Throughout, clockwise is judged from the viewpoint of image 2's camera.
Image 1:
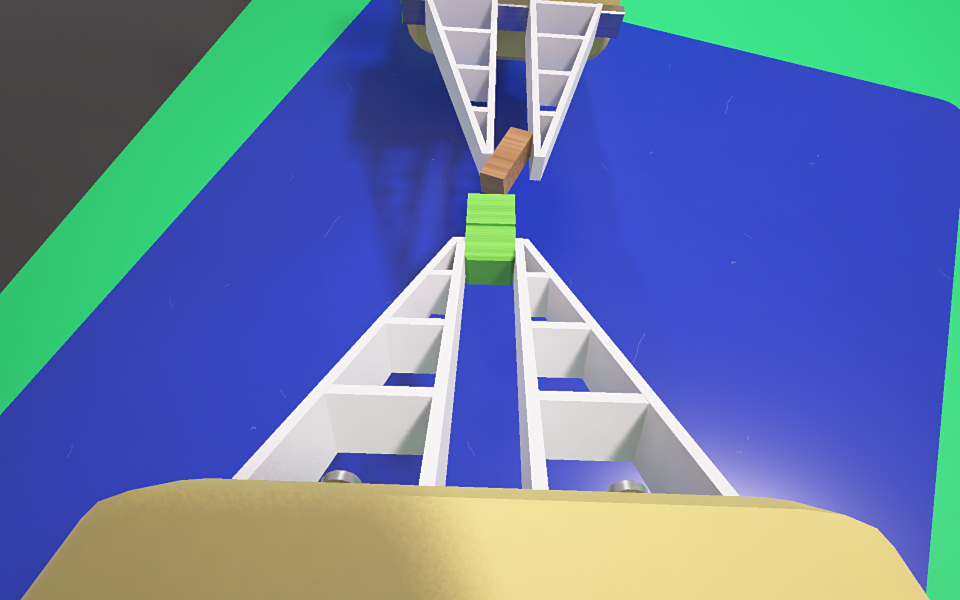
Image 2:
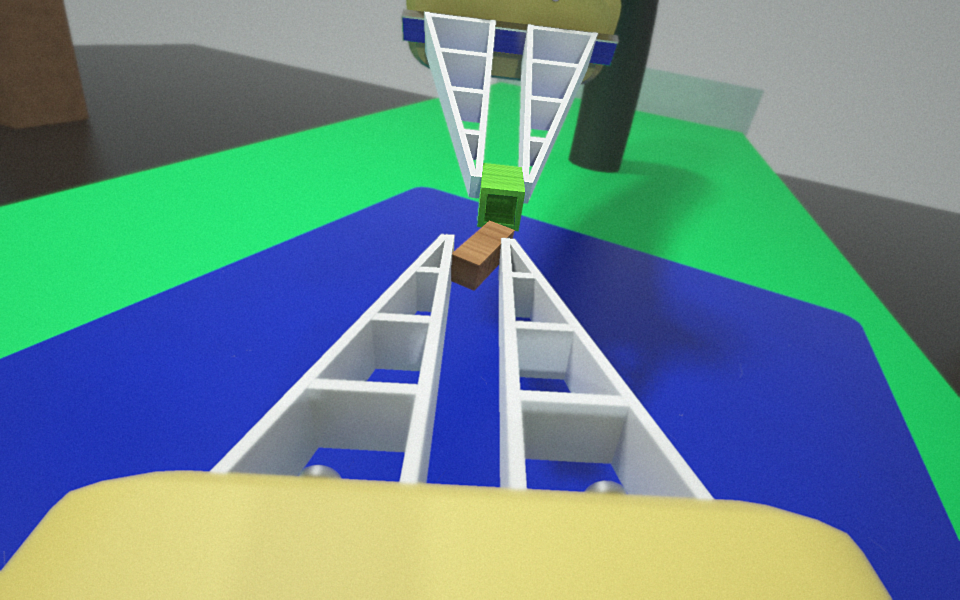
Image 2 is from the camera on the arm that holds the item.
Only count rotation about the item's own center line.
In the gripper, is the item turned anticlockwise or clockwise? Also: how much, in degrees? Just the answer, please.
Clockwise, 7 degrees
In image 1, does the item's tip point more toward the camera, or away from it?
Toward
